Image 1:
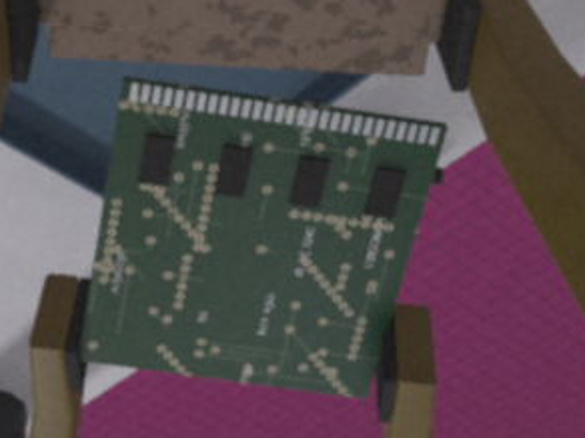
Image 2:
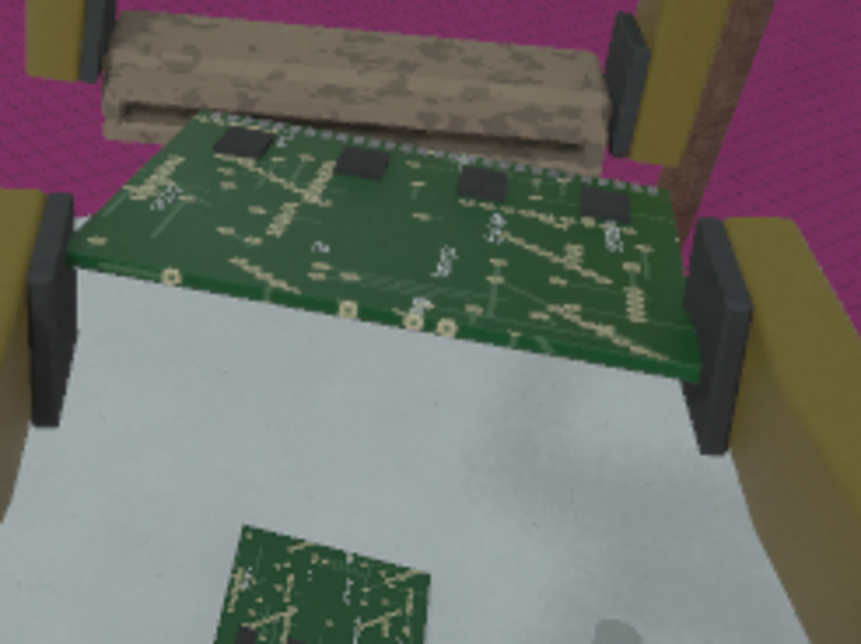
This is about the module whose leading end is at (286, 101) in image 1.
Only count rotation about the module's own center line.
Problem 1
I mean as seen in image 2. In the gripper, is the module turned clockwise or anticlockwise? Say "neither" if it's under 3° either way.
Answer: clockwise

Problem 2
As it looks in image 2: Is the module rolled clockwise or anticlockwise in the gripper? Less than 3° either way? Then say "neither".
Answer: clockwise

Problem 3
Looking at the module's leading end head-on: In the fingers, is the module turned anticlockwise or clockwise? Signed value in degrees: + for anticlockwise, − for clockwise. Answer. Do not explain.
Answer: 6

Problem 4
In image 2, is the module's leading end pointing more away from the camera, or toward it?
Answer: away

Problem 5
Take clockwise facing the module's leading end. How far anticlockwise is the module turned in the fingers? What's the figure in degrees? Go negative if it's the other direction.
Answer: 6
